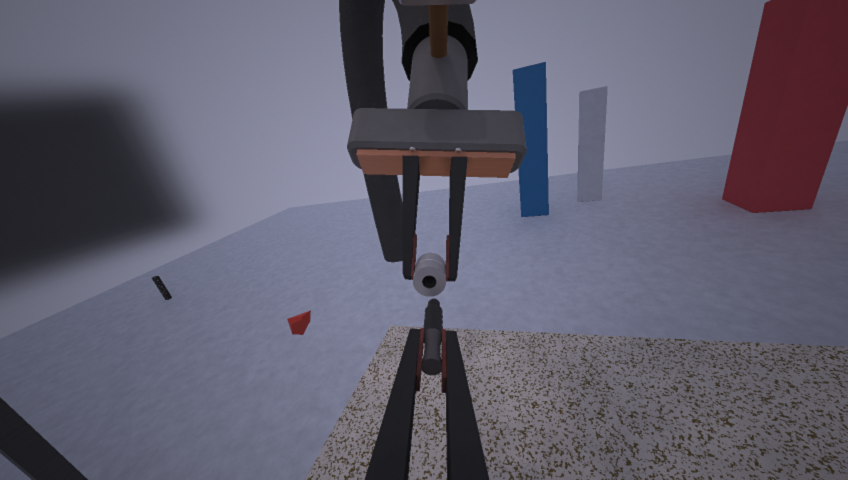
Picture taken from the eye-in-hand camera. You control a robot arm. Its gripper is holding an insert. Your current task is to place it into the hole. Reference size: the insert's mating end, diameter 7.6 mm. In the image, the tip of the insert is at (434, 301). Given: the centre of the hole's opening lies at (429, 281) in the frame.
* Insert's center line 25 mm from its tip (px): (433, 328)
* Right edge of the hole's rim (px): (436, 282)
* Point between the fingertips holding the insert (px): (432, 335)
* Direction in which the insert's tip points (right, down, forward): [0.05, -0.37, 0.93]
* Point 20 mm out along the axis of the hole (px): (428, 298)
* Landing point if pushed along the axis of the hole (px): (434, 299)
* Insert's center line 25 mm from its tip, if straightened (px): (433, 326)
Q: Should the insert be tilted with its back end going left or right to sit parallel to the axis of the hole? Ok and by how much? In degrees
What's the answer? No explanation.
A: 0°
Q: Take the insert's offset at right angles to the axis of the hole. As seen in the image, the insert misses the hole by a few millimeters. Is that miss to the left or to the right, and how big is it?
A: To the right, 3.6 mm
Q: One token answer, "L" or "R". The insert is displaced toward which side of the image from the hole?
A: R
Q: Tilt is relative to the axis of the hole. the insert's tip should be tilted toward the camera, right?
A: no
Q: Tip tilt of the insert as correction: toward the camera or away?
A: As correction, the tip should be tilted 3° away from the camera.
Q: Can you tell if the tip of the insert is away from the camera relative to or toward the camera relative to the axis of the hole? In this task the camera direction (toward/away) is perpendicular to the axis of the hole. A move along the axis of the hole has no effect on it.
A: Away
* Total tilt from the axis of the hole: 3°
